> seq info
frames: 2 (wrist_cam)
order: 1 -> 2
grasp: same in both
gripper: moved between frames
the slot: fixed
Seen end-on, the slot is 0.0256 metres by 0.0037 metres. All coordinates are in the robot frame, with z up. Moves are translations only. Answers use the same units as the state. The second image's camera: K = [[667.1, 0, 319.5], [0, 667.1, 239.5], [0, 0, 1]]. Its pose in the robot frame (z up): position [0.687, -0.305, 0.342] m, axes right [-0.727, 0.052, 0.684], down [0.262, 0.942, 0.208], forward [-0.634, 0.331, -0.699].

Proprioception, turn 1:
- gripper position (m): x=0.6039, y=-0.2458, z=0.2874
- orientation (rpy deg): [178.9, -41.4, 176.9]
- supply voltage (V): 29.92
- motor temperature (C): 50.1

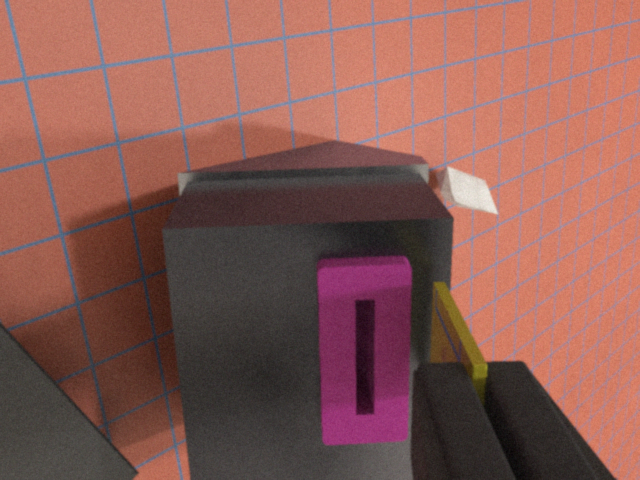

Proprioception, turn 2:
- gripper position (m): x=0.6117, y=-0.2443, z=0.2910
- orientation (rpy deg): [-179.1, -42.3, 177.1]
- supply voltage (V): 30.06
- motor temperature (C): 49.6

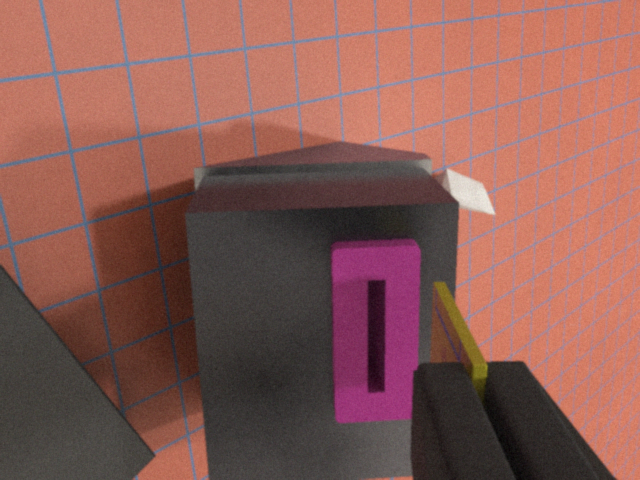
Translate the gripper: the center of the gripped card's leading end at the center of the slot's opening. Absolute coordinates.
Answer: x=0.6147, y=-0.2412, z=0.2780
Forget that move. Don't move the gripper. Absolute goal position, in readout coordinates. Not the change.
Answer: x=0.6117, y=-0.2443, z=0.2910
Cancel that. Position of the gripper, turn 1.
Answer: x=0.6039, y=-0.2458, z=0.2874
